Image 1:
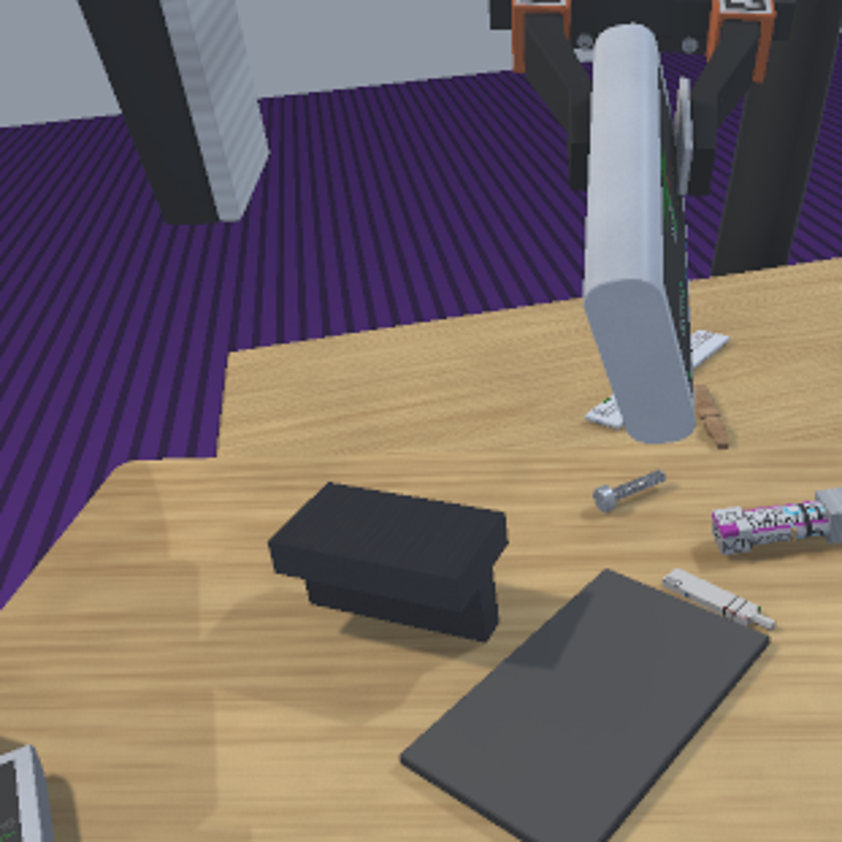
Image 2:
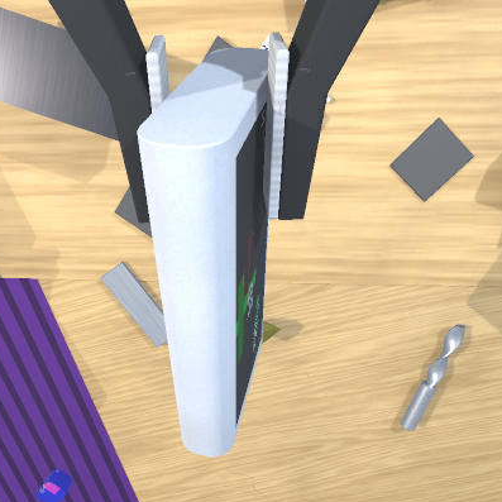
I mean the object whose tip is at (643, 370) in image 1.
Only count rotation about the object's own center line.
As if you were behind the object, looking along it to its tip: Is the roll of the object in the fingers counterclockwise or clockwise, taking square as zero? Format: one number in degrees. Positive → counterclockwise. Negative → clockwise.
-16
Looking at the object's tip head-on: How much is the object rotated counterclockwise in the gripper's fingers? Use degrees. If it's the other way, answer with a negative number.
16
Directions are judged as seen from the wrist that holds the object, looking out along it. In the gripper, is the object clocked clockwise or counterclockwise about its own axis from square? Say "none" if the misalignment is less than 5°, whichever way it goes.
clockwise
